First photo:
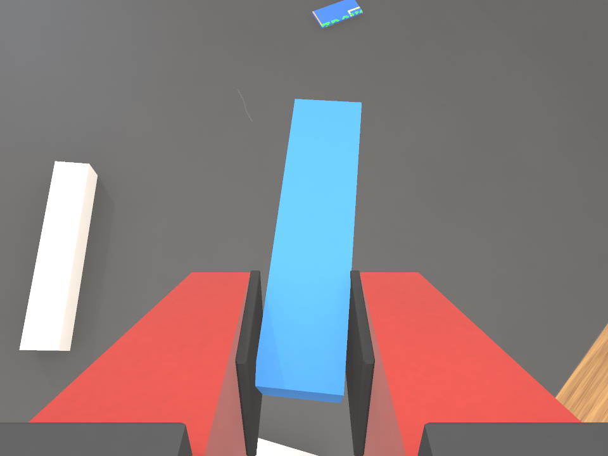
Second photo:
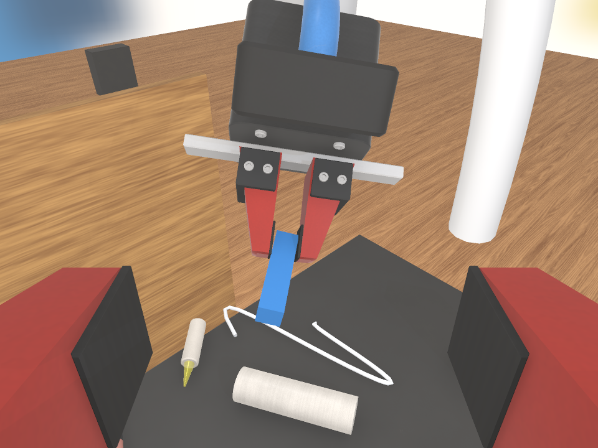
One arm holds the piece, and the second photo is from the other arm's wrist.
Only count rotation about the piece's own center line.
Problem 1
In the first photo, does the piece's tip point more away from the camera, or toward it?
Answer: away
